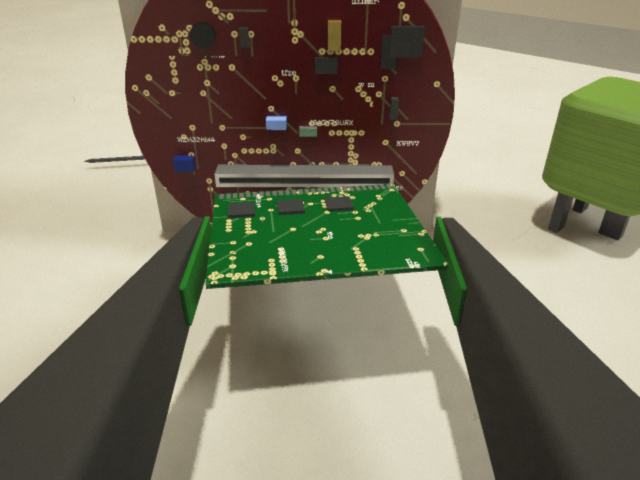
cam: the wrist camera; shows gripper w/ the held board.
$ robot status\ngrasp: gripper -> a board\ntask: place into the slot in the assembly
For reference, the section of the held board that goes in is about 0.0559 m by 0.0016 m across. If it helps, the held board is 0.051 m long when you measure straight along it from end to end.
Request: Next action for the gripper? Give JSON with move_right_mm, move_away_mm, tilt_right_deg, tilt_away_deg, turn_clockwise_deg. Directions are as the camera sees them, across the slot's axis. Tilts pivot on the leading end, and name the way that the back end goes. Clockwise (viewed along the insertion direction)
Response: {"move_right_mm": -0.7, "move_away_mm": 1.8, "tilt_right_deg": -7, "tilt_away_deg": 6, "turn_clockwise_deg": 0}
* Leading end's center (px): x=306, y=191
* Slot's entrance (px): x=304, y=180
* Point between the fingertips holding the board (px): x=322, y=233
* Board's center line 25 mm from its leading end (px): x=316, y=226
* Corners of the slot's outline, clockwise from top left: x=219, y=177, x=389, y=178, x=389, y=184, x=219, y=183
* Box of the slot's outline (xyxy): [219, 177, 389, 184]
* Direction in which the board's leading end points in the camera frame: [-0.14, -0.46, 0.88]
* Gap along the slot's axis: 10.3 mm
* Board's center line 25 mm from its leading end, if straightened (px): x=303, y=234
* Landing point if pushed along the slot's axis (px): x=306, y=176
